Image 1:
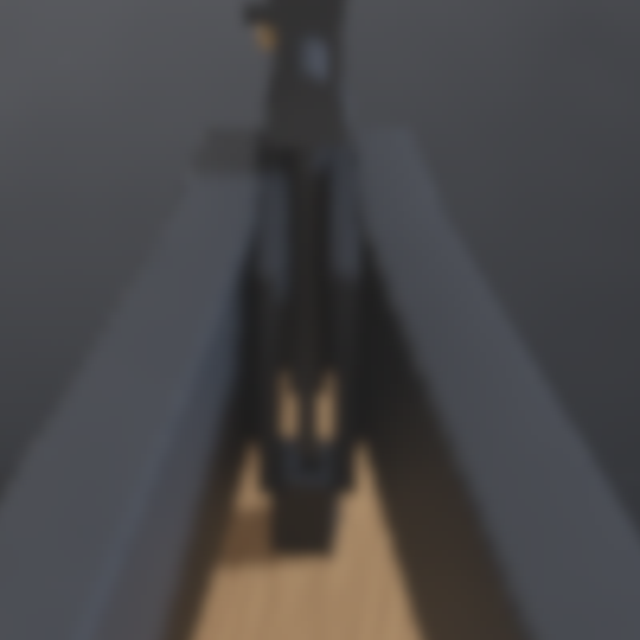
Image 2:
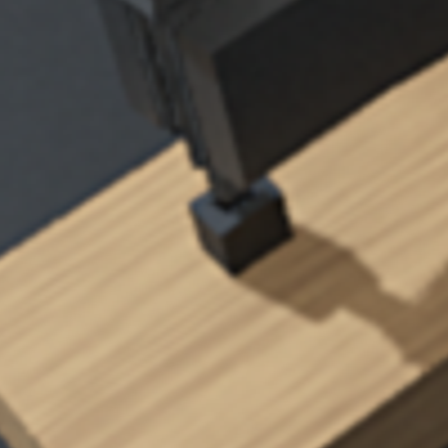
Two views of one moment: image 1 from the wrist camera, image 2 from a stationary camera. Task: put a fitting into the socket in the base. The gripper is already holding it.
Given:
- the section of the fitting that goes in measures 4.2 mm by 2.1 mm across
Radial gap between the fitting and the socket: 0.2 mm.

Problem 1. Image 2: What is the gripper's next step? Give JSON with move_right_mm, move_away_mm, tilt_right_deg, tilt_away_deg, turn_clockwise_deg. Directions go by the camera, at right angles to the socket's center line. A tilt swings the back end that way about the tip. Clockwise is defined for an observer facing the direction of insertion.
{"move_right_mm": 0.0, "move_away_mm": 0.0, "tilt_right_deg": 0, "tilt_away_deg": 0, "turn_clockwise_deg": 7}
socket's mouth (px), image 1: [307, 459]
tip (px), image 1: [307, 445]
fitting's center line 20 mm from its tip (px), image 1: [307, 240]
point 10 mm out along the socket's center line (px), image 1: [307, 359]
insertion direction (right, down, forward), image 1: [0.00, 0.93, 0.36]
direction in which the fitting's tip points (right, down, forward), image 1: [0.00, 0.93, 0.36]
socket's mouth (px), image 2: [235, 196]
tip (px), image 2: [232, 187]
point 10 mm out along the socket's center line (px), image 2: [217, 131]
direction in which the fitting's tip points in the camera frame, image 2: [0.11, 0.71, 0.70]
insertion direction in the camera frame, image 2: [0.11, 0.71, 0.70]
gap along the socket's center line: 1 mm
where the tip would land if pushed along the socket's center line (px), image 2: [235, 197]
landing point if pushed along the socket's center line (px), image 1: [307, 459]
